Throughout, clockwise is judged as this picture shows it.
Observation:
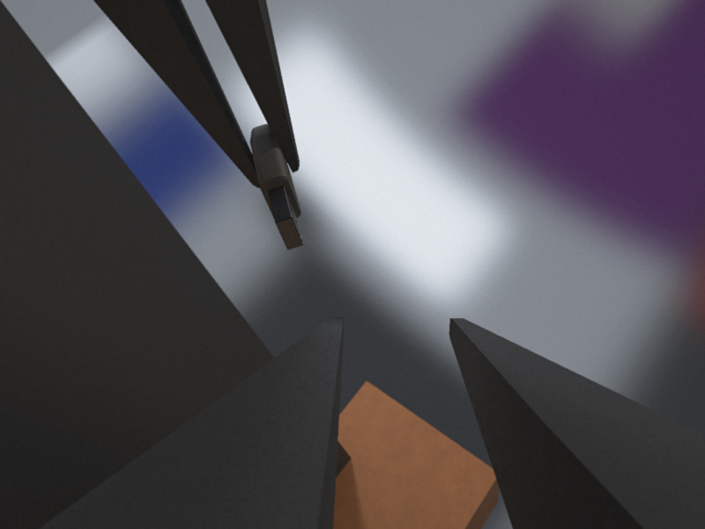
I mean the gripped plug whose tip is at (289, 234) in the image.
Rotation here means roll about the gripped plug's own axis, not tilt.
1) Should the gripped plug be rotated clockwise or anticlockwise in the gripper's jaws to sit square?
Anticlockwise
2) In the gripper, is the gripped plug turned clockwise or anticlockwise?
Clockwise
